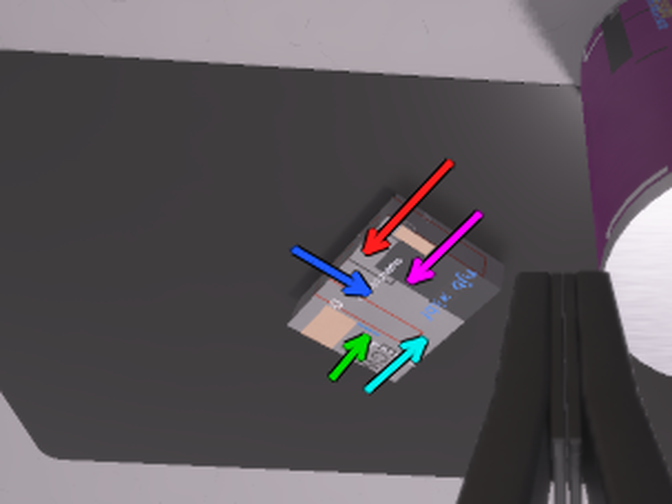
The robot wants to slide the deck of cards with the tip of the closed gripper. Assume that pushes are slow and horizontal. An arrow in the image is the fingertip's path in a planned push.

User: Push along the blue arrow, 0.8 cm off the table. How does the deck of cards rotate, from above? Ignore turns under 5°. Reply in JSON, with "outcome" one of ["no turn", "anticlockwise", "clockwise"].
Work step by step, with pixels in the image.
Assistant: The push goes from (295, 250) to (366, 291).
In the image, it goes mostly right.
The center of mass is at (395, 294).
The push's line passes below the center of mass.
Pushing right, below the center of mass, turns it counterclockwise.
Answer: {"outcome": "anticlockwise"}
